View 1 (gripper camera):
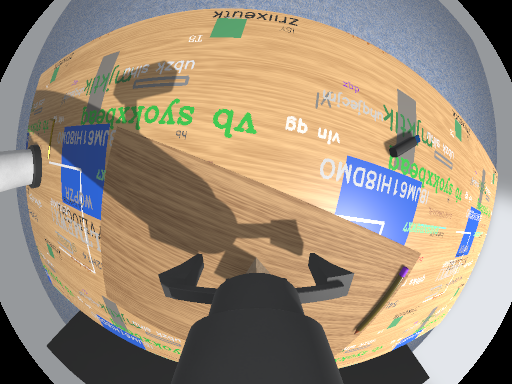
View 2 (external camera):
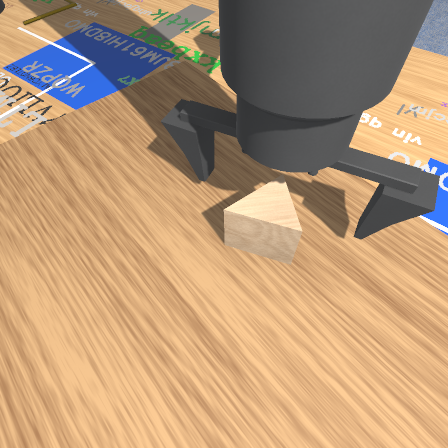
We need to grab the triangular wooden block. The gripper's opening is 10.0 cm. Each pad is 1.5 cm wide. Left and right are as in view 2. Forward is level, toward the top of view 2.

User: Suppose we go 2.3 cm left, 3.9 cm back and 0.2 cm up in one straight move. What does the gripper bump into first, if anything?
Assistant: Nothing
